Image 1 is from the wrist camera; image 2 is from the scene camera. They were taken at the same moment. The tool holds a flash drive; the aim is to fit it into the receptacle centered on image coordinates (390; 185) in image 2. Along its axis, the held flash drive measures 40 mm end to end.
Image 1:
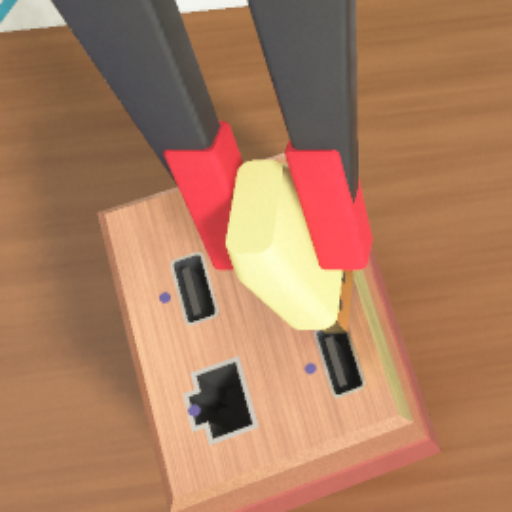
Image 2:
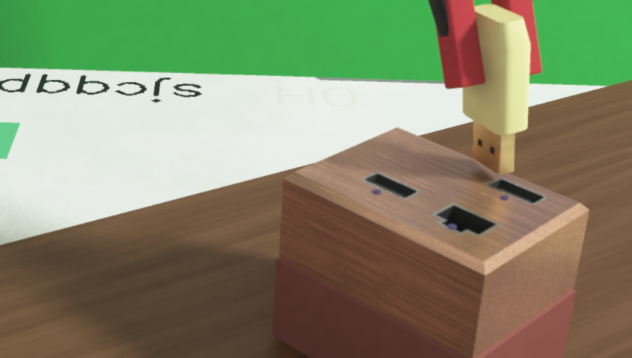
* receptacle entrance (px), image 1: [194, 288]
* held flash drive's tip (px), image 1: [339, 302]
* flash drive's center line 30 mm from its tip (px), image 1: [279, 234]
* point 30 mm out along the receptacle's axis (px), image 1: [120, 230]
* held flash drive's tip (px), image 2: [493, 165]
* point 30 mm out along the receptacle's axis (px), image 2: [402, 71]
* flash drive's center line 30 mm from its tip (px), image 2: [495, 52]
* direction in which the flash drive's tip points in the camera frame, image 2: [0.05, 0.90, 0.44]
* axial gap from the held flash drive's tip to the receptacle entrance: 2.4 mm
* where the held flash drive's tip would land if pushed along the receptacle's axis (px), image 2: [491, 173]
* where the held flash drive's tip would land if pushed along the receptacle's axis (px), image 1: [341, 305]

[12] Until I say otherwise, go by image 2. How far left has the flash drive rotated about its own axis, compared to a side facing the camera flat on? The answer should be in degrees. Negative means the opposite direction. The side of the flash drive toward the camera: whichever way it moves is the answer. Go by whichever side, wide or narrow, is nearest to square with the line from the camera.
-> -35

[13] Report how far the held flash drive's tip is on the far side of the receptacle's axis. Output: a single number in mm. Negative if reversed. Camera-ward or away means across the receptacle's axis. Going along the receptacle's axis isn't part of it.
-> 13.5

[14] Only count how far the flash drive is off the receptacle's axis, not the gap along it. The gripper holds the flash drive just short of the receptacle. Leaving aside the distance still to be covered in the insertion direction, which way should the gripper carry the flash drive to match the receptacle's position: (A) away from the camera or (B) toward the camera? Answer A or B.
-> B

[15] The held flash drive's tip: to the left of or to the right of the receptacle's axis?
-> right

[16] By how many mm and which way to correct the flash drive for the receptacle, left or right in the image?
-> 24.3 mm left

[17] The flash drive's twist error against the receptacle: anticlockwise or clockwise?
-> The twist error is clockwise.

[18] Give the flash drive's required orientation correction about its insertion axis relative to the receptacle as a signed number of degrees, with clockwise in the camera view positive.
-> -21°

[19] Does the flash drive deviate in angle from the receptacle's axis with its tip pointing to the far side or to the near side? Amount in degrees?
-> 0°

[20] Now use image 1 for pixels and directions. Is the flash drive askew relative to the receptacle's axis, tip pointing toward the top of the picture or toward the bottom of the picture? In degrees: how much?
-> down, 4°

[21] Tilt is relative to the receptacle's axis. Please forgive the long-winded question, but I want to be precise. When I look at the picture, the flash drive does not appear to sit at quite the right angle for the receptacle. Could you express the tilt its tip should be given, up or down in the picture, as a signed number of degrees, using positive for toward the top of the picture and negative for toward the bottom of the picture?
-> +4°

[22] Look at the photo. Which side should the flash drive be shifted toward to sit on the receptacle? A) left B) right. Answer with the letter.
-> A

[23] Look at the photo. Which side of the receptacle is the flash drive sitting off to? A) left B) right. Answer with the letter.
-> B
